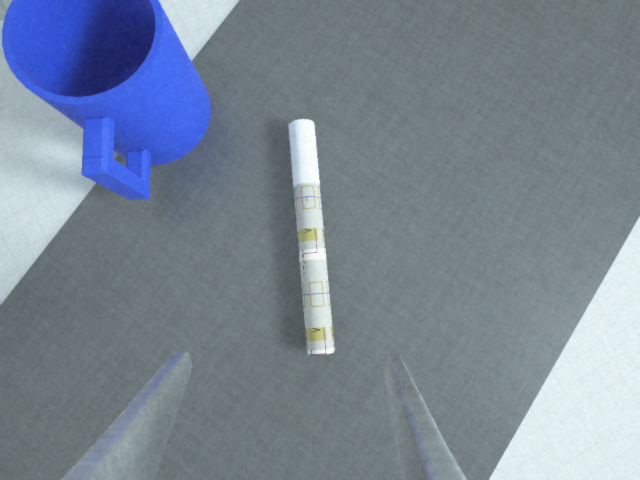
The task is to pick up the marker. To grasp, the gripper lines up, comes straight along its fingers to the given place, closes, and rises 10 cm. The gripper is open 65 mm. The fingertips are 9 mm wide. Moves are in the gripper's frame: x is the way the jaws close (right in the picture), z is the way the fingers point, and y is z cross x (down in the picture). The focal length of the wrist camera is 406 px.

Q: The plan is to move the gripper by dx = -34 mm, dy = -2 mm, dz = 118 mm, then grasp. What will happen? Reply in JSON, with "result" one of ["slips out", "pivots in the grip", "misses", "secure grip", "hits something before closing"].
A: {"result": "hits something before closing"}
